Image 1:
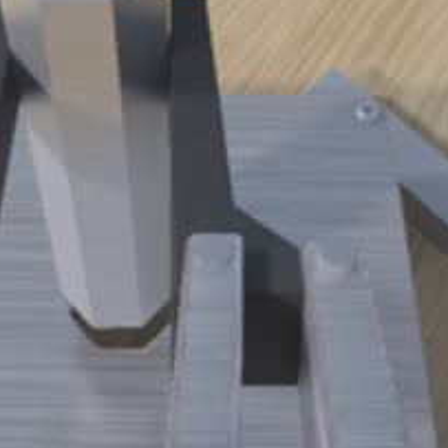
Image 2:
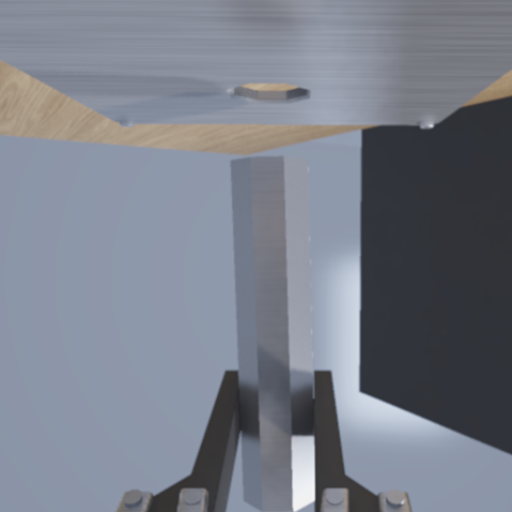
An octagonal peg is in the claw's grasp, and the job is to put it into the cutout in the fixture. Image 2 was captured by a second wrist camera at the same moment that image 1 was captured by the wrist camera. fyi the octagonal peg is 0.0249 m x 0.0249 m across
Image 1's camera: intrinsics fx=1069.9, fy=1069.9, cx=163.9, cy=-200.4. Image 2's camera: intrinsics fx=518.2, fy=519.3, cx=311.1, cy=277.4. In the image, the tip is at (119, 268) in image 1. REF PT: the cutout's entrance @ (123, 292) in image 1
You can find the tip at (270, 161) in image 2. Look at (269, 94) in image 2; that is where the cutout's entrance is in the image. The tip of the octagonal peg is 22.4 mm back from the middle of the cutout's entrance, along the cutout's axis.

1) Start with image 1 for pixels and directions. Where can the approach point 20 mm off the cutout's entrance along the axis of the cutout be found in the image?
(121, 255)
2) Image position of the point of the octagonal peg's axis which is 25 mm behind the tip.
(113, 215)
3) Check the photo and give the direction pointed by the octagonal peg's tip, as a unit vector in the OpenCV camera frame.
[0.02, 0.73, 0.68]
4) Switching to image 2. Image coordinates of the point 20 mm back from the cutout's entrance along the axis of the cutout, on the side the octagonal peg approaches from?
(270, 155)
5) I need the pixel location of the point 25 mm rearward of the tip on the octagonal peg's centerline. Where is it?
(272, 236)
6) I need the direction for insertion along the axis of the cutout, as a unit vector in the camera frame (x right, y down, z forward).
[0.00, -0.99, -0.11]
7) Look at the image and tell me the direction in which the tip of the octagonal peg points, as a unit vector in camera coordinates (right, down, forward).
[-0.02, -0.99, -0.11]
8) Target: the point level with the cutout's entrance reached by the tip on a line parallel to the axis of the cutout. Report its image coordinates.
(269, 91)
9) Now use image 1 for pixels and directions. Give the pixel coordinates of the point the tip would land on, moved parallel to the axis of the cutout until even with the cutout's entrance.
(122, 309)
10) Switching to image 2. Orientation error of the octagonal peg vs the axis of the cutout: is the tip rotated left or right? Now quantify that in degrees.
left, 1.3°
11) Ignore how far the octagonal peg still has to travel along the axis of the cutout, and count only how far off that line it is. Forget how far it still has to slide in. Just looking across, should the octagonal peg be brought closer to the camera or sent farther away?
farther away
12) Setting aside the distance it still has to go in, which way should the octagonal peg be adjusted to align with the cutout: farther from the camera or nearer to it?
Farther
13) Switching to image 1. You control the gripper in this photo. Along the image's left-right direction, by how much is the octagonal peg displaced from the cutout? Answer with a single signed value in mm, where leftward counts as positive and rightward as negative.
+1 mm
